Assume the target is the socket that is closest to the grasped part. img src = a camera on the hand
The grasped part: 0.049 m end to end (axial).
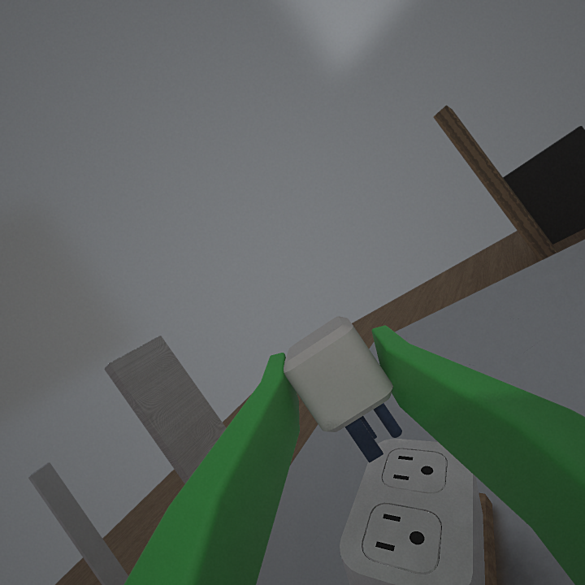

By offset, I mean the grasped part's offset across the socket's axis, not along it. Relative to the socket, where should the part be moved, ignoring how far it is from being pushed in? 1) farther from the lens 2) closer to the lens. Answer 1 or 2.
2
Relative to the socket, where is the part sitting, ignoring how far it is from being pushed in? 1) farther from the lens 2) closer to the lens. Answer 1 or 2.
1
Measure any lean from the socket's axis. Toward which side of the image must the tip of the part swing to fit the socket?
Left
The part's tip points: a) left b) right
b
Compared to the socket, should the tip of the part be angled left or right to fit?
Left.
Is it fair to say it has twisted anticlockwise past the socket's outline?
Yes
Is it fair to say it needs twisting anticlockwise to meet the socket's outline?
No
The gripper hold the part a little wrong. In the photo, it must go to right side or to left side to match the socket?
Left side
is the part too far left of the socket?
no
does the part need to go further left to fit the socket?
yes
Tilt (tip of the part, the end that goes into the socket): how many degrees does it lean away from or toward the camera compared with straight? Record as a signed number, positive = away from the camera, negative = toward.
-8°
